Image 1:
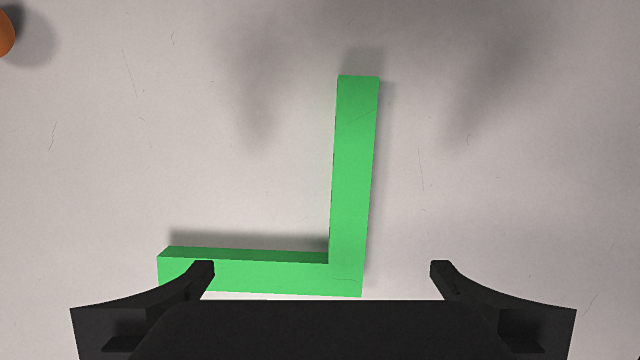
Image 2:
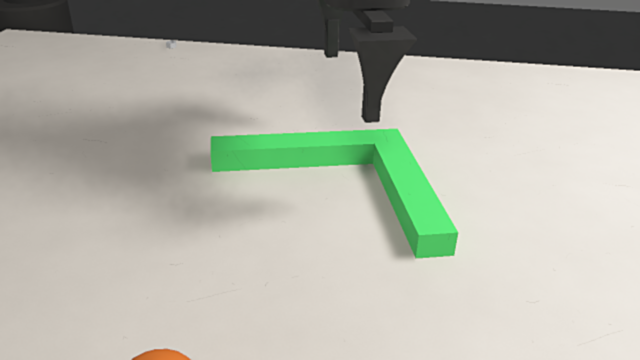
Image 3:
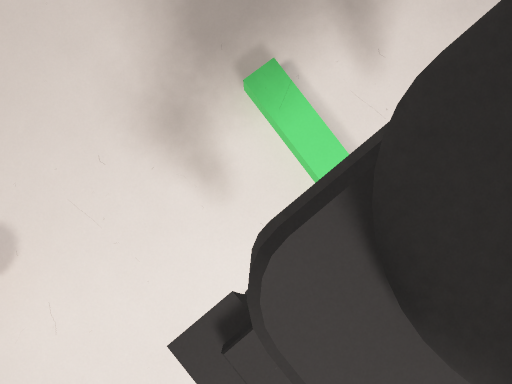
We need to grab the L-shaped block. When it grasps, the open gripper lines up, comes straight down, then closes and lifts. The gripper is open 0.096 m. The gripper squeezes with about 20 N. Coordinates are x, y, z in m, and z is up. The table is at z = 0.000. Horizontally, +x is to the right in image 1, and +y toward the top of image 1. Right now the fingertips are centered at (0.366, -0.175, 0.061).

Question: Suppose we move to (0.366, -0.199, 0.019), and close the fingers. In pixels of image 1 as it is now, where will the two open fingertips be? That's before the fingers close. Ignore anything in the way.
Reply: (240, 270) and (402, 270)

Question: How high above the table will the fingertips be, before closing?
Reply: 0.019 m

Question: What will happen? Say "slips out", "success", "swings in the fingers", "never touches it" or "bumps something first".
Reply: never touches it

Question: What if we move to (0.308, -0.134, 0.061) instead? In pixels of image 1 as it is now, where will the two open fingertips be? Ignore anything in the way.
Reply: (69, 178) and (298, 178)

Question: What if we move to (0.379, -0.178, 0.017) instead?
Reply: (262, 236) and (426, 236)

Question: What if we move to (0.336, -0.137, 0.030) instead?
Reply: (172, 173) and (357, 173)

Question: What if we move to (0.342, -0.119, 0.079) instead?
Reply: (120, 149) and (391, 148)

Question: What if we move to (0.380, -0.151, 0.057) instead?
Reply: (246, 215) and (464, 215)

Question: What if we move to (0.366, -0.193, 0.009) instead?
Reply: (244, 253) and (399, 254)

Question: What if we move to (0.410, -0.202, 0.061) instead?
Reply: (314, 321) and (520, 322)
